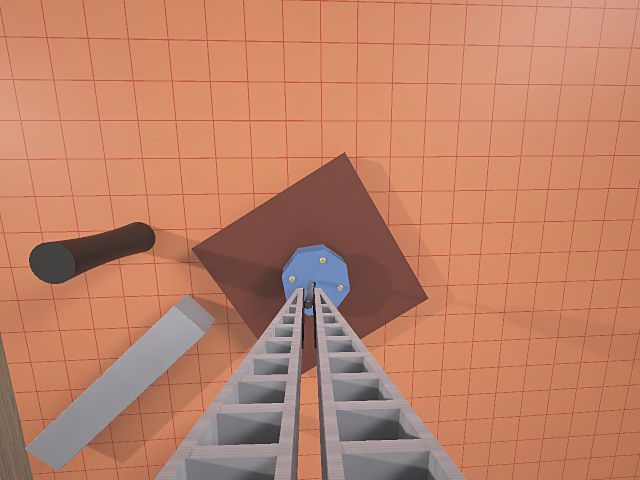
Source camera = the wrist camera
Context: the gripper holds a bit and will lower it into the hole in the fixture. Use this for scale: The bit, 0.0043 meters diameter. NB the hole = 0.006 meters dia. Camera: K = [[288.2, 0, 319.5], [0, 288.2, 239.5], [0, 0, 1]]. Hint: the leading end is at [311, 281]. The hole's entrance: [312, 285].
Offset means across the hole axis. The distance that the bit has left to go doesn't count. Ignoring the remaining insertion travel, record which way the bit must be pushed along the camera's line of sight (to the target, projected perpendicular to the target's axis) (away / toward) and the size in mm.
Away, 3.9 mm
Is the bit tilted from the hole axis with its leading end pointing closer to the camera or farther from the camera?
Farther
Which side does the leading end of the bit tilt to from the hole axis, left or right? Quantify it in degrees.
Right, 3 degrees
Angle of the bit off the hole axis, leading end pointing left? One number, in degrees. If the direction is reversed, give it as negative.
-3
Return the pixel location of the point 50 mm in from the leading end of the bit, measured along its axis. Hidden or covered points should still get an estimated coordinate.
[309, 299]
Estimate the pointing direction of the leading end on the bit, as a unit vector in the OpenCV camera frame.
[0.00, -0.05, 1.00]
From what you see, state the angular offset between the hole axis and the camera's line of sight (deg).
19 degrees
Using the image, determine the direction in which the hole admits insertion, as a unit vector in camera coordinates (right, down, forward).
[-0.06, -0.17, 0.98]
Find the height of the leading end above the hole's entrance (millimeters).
2.8 mm
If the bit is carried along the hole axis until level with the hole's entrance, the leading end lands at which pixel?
[311, 279]
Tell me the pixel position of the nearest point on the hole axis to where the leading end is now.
[312, 286]
